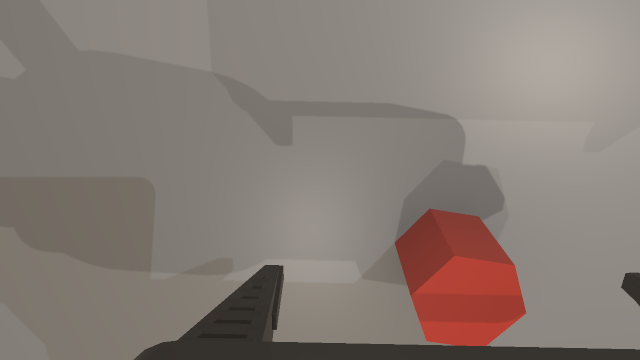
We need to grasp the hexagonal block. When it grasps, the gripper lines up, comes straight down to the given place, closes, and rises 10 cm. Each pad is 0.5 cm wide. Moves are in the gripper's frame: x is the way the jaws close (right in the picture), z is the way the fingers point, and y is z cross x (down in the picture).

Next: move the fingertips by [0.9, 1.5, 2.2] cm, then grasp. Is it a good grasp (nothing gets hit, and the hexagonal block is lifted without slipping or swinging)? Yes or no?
Yes

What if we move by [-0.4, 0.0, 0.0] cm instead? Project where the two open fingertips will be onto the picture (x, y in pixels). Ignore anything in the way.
[270, 272] and [609, 279]

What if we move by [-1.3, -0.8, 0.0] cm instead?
[234, 247] and [581, 254]
